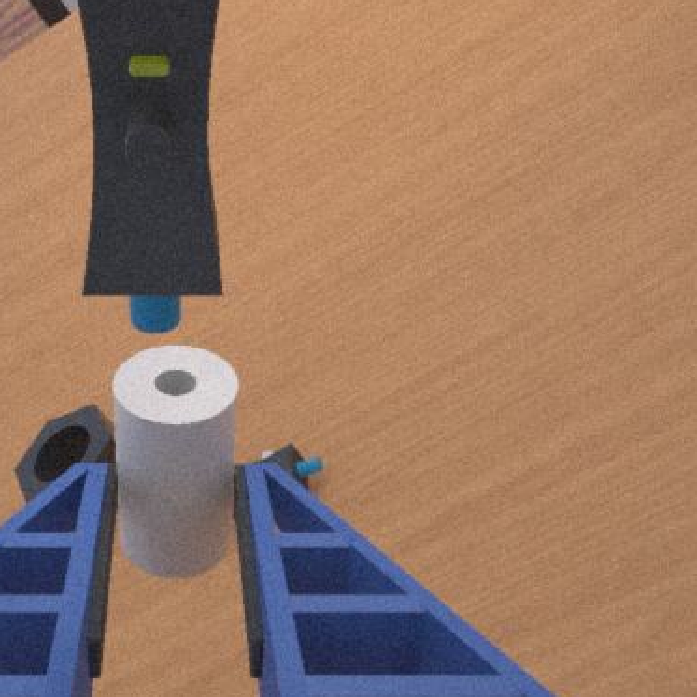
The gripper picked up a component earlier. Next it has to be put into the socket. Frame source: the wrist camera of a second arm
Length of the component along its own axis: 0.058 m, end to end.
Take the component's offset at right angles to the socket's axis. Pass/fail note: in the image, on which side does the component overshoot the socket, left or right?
Left
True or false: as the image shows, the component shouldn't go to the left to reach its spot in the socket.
True
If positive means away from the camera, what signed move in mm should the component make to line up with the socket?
+15 mm
